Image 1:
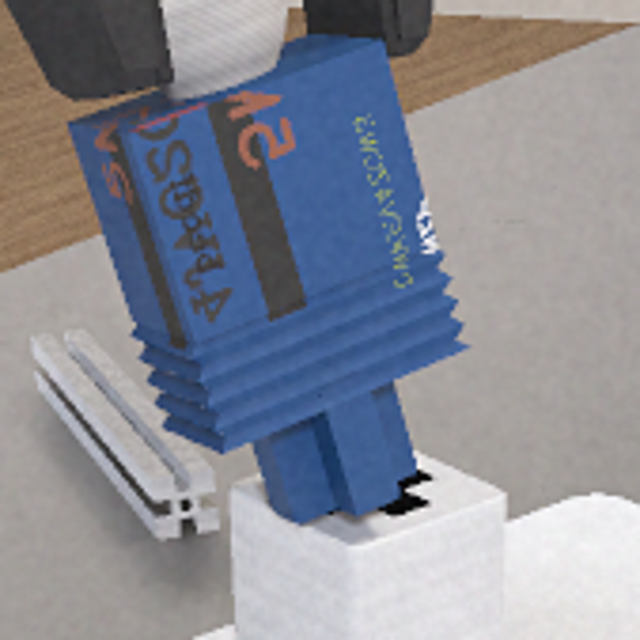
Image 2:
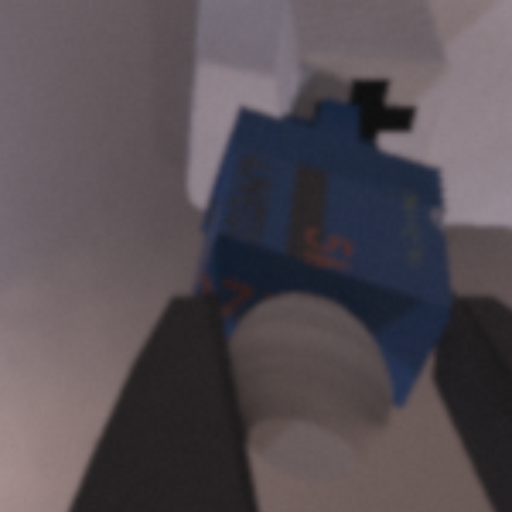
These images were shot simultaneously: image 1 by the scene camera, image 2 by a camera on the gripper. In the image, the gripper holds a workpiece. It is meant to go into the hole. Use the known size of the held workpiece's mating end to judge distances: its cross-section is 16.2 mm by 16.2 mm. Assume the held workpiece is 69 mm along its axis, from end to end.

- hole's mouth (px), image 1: (367, 488)
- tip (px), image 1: (347, 494)
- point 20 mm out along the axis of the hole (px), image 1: (364, 323)
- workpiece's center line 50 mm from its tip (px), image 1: (215, 53)
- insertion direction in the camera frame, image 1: [-0.02, 0.85, 0.53]
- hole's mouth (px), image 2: (363, 117)
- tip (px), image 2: (325, 140)
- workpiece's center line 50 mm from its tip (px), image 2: (310, 337)
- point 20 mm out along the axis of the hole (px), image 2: (380, 205)
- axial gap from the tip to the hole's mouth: 0.0021 m
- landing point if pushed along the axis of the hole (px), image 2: (324, 132)
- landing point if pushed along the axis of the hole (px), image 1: (347, 511)

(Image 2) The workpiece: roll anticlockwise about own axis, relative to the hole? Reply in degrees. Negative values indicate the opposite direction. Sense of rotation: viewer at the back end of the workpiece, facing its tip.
-11

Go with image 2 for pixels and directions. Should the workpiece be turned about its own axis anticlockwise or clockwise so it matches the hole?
anticlockwise

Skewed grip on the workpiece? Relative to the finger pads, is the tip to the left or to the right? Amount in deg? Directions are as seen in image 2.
right, 13 deg

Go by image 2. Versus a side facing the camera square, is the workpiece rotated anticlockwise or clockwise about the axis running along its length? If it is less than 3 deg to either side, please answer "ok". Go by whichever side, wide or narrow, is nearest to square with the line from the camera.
clockwise

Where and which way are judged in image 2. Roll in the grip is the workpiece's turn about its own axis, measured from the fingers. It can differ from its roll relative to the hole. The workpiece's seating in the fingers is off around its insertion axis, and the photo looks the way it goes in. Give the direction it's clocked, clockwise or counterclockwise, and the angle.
clockwise, 13°

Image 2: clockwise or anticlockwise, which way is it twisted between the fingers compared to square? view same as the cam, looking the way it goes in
clockwise

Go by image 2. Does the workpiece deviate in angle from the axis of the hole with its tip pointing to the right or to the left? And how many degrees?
right, 5 deg

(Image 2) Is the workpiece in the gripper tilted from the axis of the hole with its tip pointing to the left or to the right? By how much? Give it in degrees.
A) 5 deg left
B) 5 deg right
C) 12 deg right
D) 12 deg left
B

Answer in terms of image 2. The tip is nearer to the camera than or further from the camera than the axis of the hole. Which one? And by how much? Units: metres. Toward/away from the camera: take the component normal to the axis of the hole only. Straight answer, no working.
further, 0.0019 m

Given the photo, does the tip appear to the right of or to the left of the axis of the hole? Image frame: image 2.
left

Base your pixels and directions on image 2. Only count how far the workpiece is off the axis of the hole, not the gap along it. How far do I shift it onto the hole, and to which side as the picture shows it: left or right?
6.7 mm to the right

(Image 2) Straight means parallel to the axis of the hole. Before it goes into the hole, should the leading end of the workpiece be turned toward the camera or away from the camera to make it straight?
toward

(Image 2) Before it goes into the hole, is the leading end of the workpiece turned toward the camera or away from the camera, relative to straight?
away

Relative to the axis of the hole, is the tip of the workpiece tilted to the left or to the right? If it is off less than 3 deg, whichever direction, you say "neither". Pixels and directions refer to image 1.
right

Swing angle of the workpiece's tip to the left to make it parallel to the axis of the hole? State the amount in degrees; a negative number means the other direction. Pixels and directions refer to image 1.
15

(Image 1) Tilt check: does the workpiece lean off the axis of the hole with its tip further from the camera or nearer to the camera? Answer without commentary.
nearer

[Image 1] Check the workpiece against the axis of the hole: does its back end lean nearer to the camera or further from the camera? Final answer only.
further
